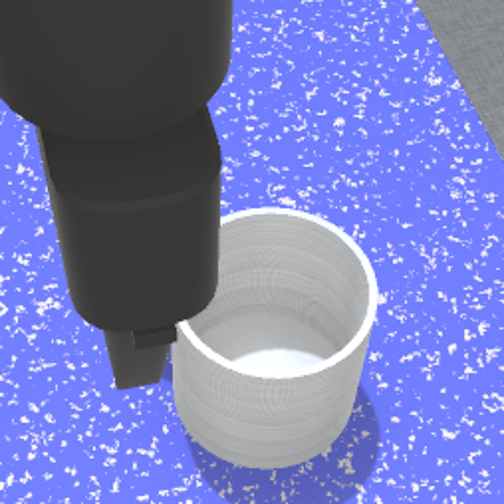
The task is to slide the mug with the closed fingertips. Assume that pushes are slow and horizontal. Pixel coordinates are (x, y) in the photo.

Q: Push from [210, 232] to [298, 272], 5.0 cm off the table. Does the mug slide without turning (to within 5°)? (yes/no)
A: no
